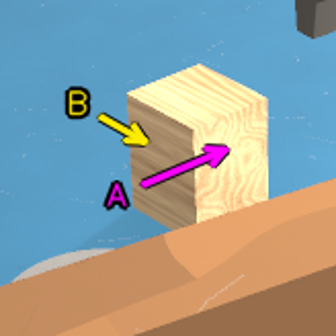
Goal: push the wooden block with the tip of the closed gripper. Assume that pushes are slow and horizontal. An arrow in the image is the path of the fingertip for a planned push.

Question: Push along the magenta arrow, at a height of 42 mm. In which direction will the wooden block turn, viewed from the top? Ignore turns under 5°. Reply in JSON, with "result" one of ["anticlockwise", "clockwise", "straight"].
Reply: {"result": "anticlockwise"}
